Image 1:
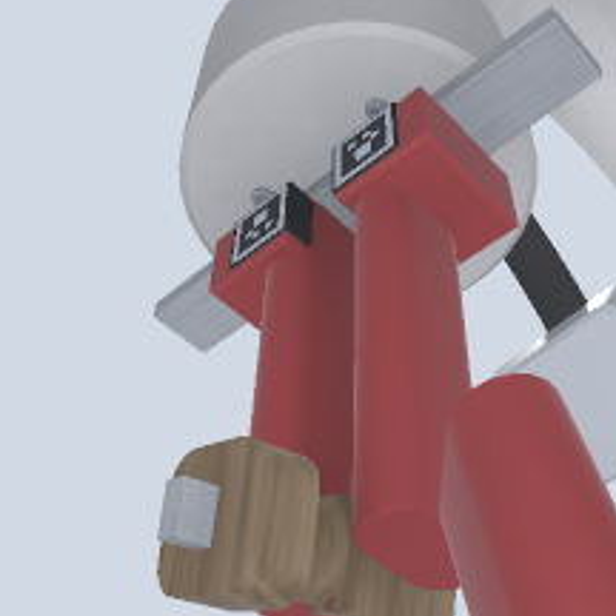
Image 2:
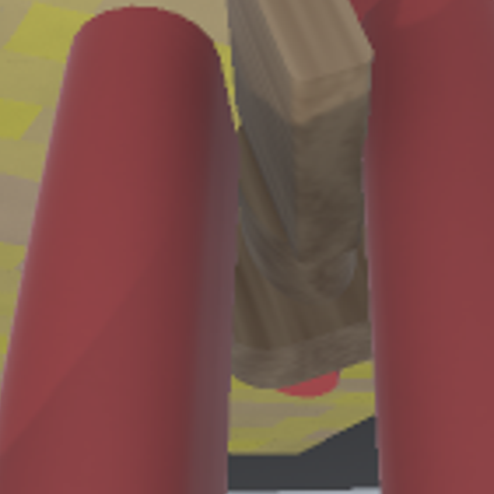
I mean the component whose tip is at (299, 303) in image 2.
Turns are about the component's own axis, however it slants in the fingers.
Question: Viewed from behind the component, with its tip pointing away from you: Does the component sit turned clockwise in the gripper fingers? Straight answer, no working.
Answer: no
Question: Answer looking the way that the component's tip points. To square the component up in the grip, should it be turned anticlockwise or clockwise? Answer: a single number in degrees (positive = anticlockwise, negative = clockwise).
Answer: -18
